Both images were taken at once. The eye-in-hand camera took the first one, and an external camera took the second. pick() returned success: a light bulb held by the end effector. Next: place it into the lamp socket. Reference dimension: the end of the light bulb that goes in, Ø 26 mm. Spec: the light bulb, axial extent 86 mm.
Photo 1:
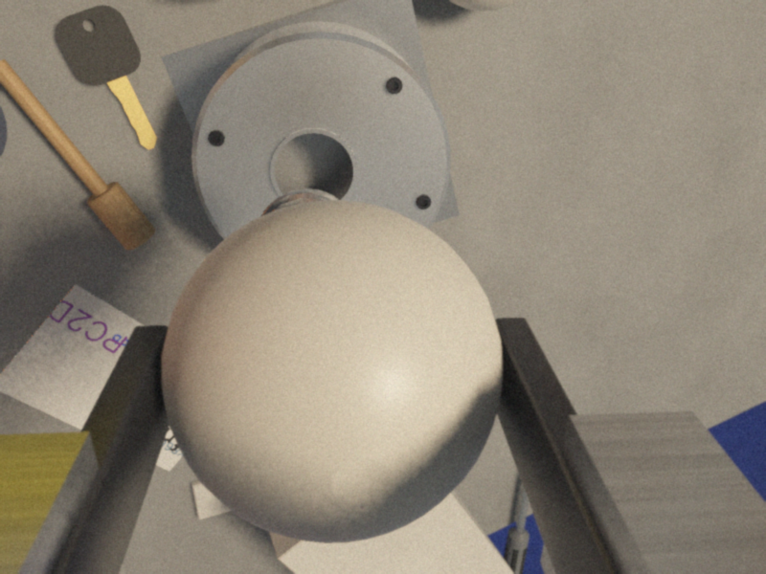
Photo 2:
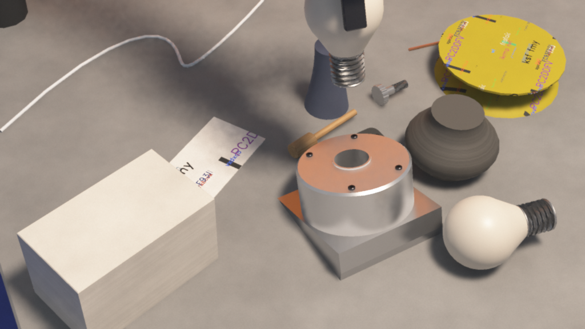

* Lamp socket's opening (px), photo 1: [314, 172]
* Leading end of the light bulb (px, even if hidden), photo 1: [306, 235]
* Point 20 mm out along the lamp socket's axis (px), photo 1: [314, 191]
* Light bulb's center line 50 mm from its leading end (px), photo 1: [329, 339]
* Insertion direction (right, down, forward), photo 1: [-0.10, -0.46, 0.88]
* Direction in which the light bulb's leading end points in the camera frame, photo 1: [-0.19, -0.44, 0.88]
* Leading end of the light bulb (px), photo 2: [348, 79]
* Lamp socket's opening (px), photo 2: [351, 158]
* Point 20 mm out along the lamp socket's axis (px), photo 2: [349, 136]
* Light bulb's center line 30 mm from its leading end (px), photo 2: [345, 43]
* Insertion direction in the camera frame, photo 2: [0.12, 0.85, 0.52]
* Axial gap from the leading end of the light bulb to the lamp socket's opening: 66 mm
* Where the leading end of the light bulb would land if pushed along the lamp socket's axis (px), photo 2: [355, 155]
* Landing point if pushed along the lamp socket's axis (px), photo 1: [307, 160]
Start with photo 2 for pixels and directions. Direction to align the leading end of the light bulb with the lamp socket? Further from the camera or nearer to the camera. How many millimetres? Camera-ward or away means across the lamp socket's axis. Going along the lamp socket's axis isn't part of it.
Nearer, 3 mm
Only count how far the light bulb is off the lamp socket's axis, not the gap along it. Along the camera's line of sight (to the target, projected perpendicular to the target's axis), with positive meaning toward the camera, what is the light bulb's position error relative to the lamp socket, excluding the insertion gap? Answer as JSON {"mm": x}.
{"mm": -3}
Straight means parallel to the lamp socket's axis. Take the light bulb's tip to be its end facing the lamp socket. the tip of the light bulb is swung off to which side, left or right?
left
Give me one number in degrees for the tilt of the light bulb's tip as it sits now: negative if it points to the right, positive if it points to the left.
+2°
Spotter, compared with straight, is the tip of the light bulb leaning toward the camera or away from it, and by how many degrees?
Away from the camera, 5°
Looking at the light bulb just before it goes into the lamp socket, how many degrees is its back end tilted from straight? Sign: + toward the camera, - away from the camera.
+5°
